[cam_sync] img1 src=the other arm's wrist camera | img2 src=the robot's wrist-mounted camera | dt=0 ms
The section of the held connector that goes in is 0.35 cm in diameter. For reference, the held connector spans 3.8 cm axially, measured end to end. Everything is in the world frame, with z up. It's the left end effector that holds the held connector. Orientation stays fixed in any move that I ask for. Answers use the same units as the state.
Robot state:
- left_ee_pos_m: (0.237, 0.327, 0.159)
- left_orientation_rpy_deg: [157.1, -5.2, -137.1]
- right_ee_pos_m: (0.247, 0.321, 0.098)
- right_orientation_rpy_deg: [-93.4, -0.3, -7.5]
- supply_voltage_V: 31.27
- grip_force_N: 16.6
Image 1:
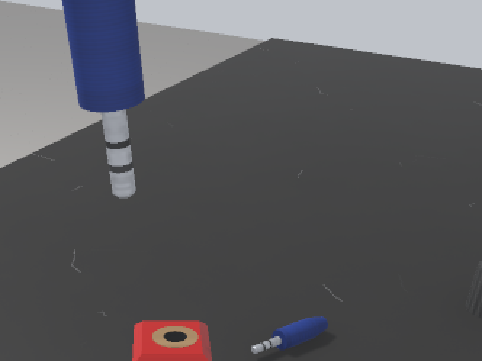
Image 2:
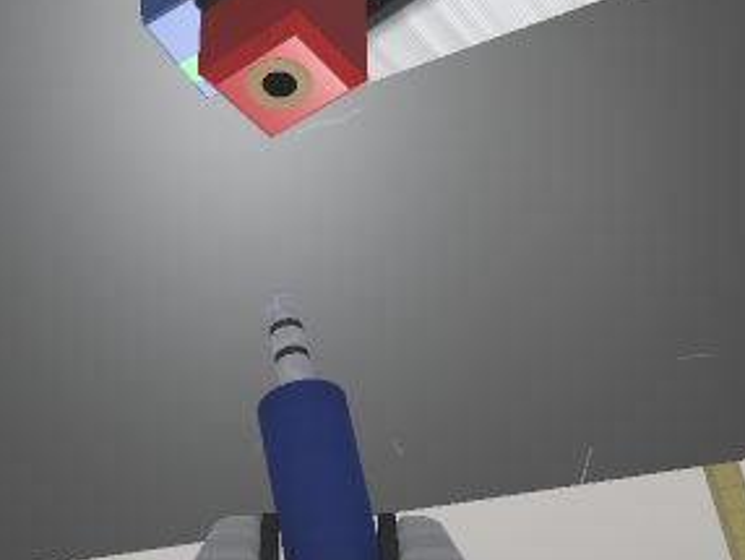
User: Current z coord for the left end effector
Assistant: 0.159 m
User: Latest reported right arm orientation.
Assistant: [-93.4, -0.3, -7.5]
